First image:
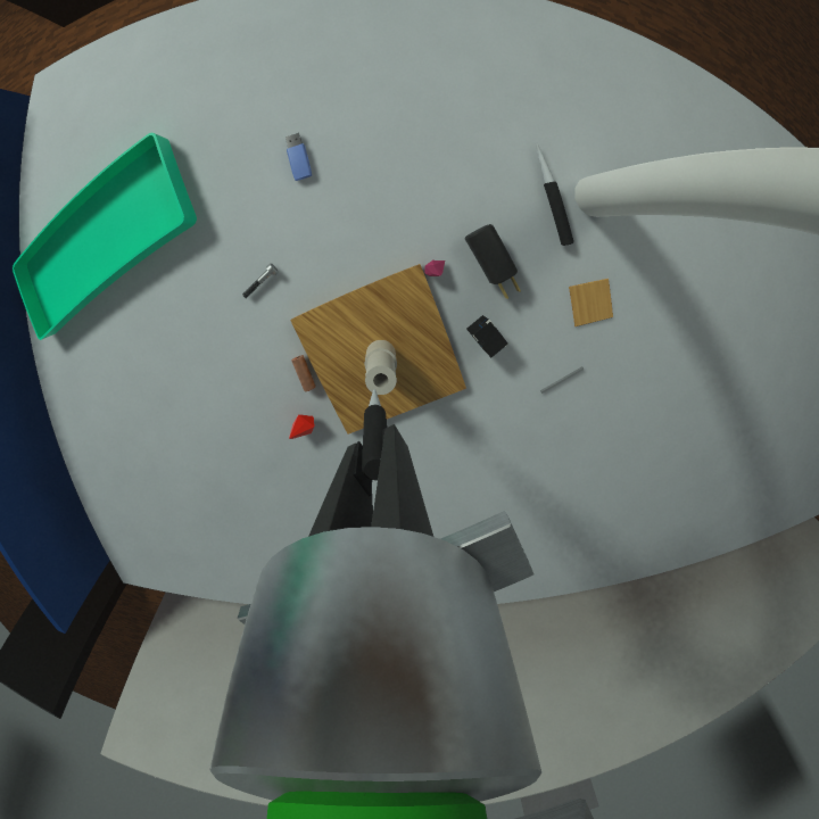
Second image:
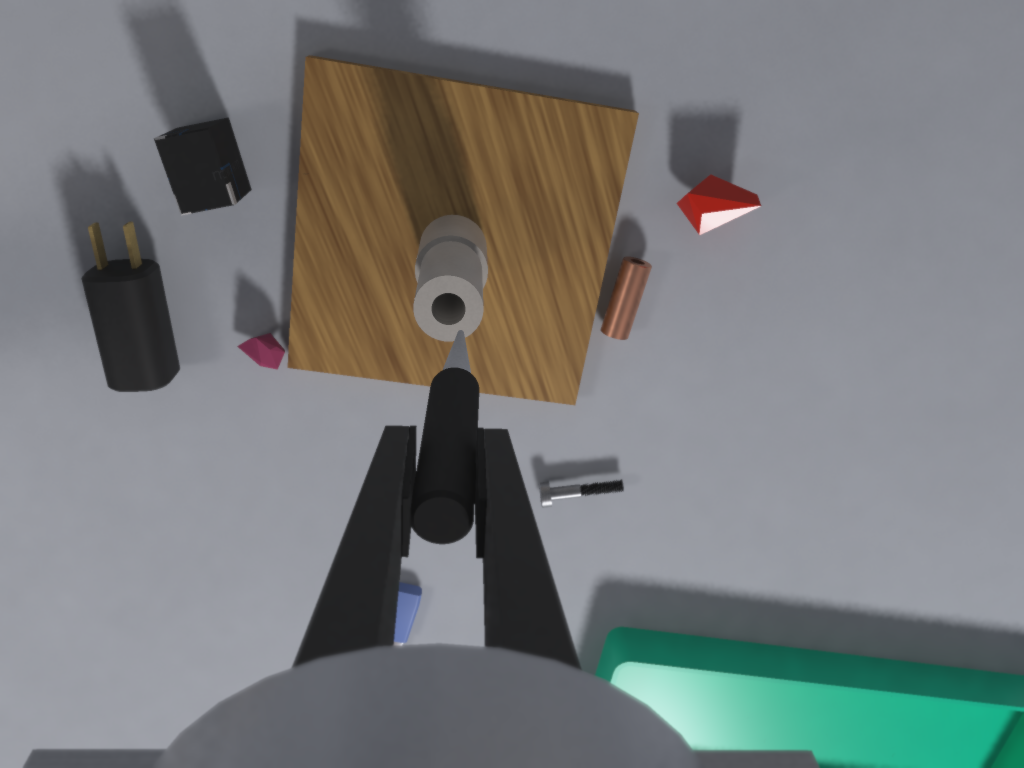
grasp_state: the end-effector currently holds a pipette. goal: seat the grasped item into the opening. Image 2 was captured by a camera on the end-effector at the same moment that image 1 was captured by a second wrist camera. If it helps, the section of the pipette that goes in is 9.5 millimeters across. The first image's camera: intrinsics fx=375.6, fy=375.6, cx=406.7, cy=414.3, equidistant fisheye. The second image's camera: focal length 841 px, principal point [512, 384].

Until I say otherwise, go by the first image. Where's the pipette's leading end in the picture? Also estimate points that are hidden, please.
[374, 390]

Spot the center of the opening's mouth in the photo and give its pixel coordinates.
[380, 380]

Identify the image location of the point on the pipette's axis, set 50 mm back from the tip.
[375, 422]

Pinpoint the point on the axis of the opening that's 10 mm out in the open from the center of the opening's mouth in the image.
[380, 385]

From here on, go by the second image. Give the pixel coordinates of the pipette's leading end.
[460, 332]

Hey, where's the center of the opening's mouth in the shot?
[448, 309]

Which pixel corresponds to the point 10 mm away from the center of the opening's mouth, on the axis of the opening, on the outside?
[447, 320]

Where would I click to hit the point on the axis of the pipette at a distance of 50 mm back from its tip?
[452, 409]

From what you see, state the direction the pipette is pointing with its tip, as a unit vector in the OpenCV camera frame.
[-0.02, -0.42, 0.91]

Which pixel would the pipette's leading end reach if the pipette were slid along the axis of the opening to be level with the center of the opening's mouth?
[461, 312]

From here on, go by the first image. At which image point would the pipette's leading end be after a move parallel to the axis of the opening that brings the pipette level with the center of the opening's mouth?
[374, 381]

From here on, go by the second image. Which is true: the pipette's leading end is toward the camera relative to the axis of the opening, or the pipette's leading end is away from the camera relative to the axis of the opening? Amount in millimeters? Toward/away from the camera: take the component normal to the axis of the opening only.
Away, 0.9 mm

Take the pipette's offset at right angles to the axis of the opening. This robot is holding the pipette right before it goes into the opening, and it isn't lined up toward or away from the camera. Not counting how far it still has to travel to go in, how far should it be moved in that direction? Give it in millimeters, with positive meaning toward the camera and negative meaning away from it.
+0.9 mm

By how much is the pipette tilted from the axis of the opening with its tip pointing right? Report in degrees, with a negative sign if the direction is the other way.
1

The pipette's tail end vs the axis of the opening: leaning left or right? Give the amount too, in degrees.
Left, 1°

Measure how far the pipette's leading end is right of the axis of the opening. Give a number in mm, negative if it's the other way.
4.2

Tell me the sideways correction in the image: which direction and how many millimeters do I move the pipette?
Left, 4.2 mm

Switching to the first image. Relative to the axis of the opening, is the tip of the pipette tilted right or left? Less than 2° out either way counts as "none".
none

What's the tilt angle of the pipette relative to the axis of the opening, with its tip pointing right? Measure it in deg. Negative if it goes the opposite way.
-1
